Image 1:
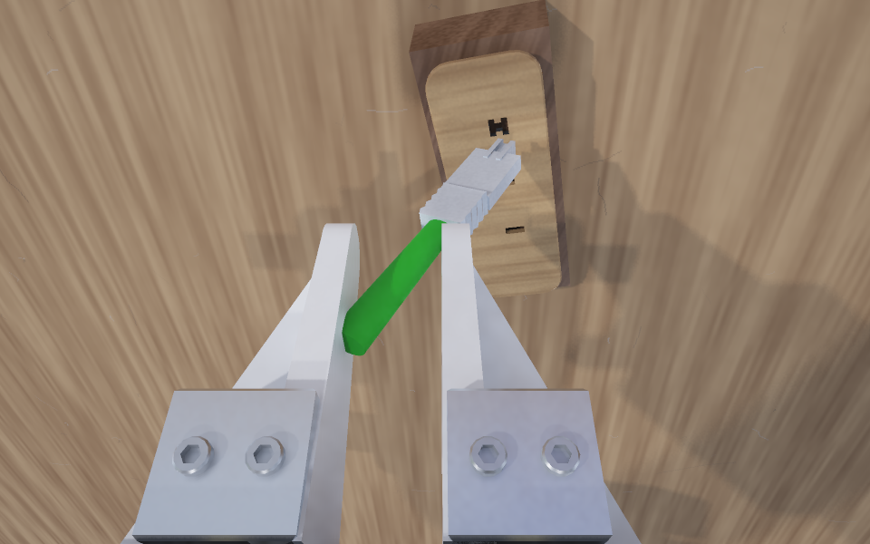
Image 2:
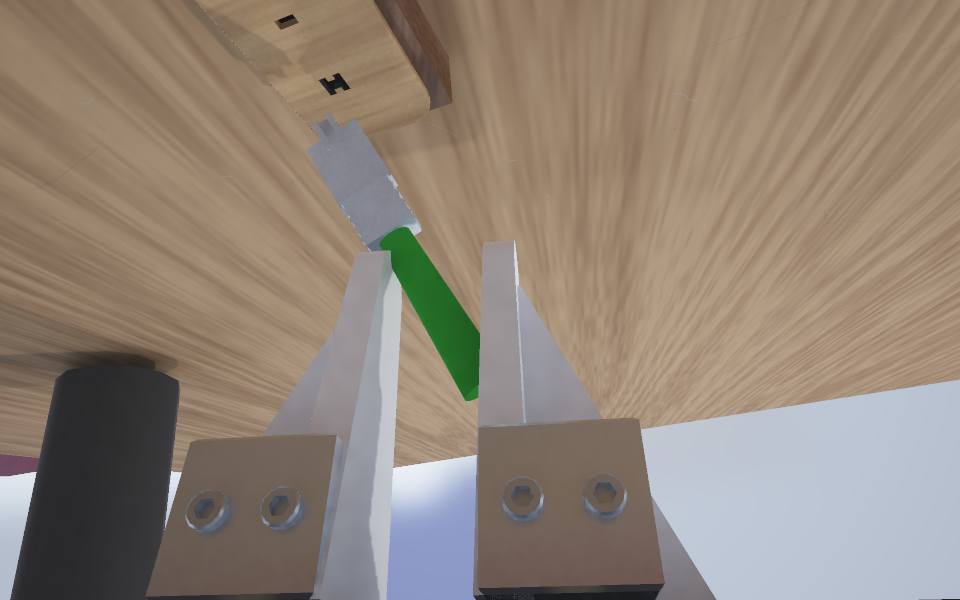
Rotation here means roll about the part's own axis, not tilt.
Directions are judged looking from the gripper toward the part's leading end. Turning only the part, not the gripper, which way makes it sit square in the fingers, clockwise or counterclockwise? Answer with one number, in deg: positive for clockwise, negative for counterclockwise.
8
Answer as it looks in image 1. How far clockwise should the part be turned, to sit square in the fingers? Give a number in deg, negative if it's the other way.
8
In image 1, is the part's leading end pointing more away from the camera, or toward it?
away
